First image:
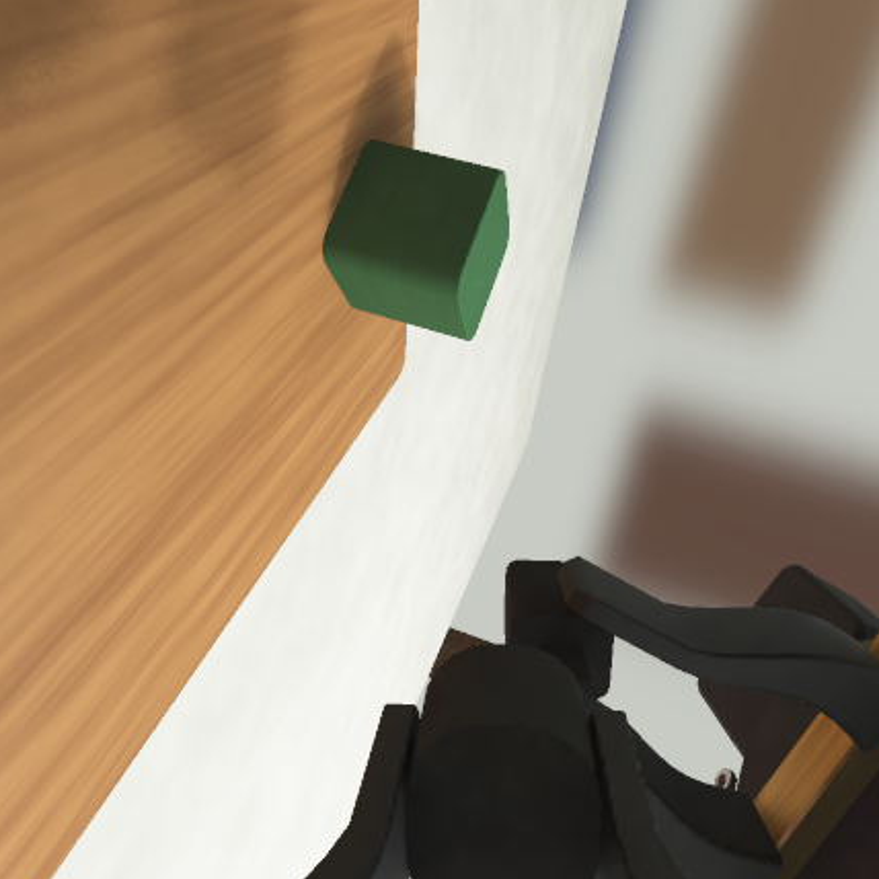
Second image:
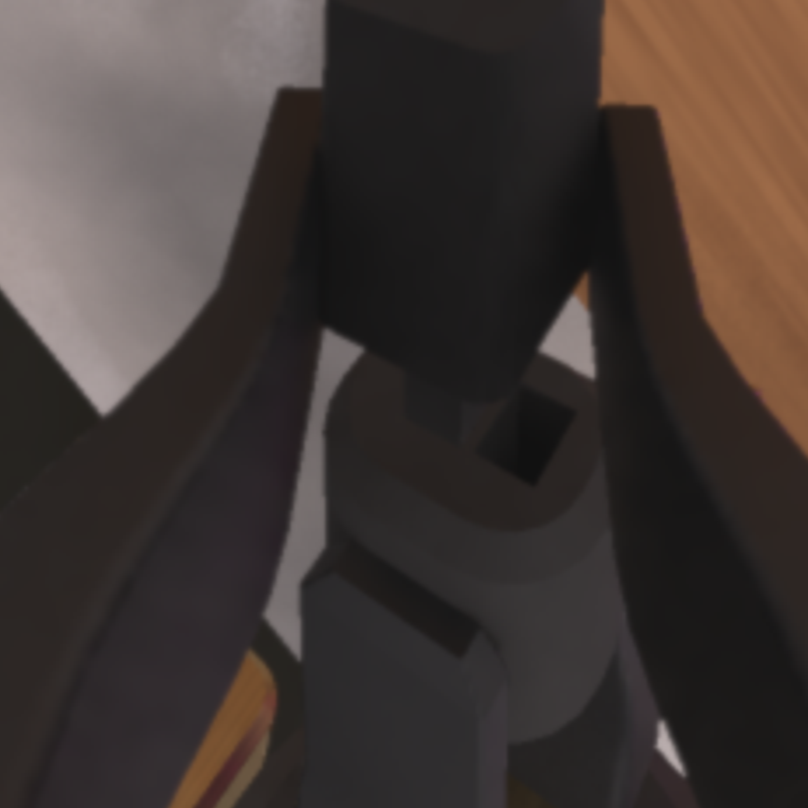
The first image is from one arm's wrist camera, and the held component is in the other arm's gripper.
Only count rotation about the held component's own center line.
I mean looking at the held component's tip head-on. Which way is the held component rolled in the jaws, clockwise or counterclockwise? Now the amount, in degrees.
Counterclockwise, 28°
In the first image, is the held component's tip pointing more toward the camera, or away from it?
Toward
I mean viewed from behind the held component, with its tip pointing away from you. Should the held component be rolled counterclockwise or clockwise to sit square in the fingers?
Counterclockwise
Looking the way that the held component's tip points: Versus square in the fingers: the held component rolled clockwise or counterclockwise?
Clockwise
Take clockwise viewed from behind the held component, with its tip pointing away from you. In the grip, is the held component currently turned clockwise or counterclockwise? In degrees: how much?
Clockwise, 28°
